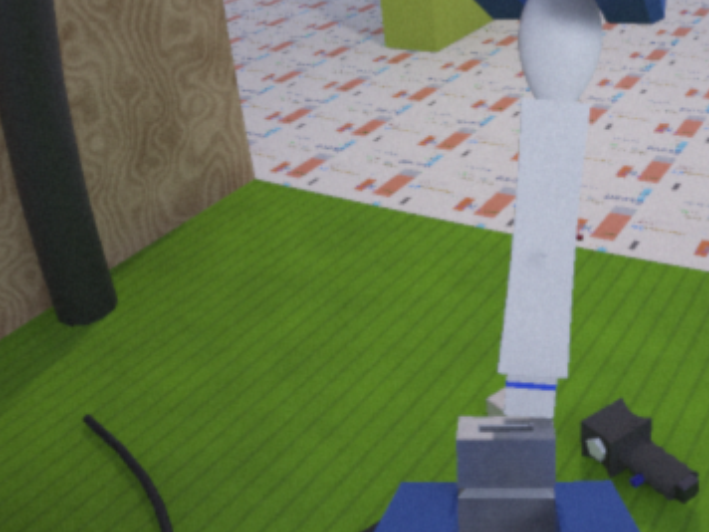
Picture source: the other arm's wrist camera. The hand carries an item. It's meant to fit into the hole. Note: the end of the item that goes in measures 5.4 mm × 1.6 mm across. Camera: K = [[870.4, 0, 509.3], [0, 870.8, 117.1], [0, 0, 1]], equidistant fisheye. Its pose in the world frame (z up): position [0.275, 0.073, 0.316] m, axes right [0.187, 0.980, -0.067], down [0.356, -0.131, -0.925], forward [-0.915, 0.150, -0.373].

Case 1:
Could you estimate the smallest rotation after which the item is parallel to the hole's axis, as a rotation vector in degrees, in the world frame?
[7, 8, 1]
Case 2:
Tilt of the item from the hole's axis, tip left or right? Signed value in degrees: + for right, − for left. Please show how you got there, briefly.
Tip at (528, 415)
30 mm back along its center line: (551, 147)
If it were straight, that would be at (527, 145)
The difference has a component of 24.9 px right
At about 9.25 px/mm, that's 24.9 / 9.25 = 2.7 mm
Its rear end leans asin(2.7 / 30) = 5° that way, so its tip points left
=> -5
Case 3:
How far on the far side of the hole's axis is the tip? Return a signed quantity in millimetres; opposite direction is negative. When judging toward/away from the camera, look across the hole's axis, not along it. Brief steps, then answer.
Tip at (528, 415), hole at (505, 427)
Gap along the axis ≈ 0.5 mm
Pushed straight in, it lands at (528, 419)
Its miss has a component of 8.5 px to the far side
Scale that way ≈ 3.4 px/mm
Offset = 8.5 / 3.4 = 2.5 mm
=> +2.5
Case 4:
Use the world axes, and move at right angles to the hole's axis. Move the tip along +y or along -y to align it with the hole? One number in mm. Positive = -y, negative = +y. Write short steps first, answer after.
Move right ≈ -2.4 mm, along [0.19, 0.98, -0.06]
Move to the far side ≈ -2.5 mm, along [-0.93, 0.16, -0.34]
y: -2.4 × 0.98 + -2.5 × 0.16 = -2.8 mm
=> +2.8
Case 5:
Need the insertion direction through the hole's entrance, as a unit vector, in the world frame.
[0.32, -0.12, -0.94]
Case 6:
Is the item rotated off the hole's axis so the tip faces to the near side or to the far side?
near side
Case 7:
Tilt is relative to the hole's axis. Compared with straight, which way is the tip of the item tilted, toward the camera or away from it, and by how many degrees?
Toward the camera, 10°
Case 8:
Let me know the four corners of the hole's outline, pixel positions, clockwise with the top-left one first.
(479, 424), (532, 424), (532, 431), (479, 431)
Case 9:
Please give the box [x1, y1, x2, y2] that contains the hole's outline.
[479, 424, 532, 431]
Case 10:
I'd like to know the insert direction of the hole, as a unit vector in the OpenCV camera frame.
[0.00, 1.00, 0.04]
